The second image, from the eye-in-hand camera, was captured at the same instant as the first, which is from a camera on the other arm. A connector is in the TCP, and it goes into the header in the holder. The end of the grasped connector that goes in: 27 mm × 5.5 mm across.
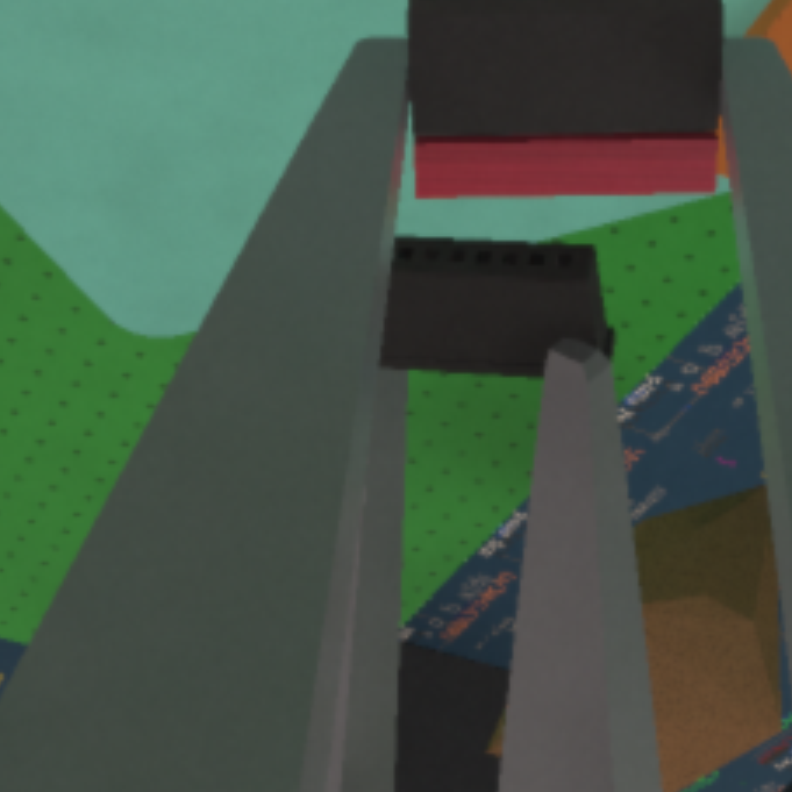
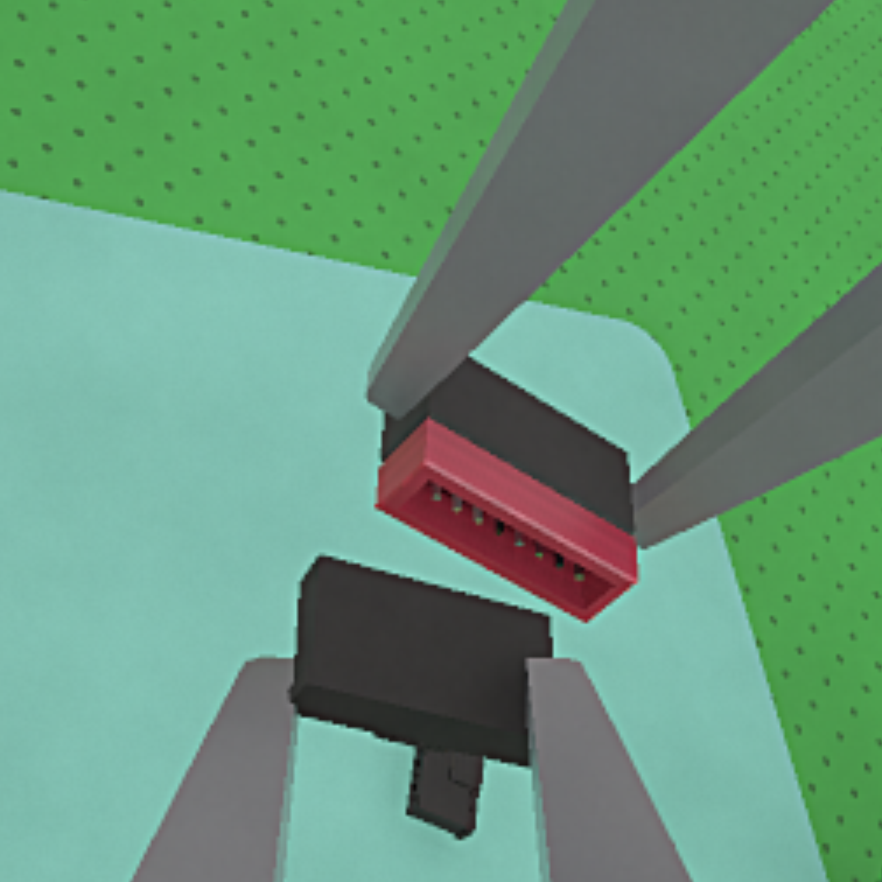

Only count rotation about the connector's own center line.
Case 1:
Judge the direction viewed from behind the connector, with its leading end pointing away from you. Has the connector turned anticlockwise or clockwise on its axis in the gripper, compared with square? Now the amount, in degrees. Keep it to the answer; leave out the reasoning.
clockwise, 24 deg

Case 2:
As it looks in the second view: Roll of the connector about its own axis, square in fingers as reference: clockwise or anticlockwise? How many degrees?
clockwise, 24 deg
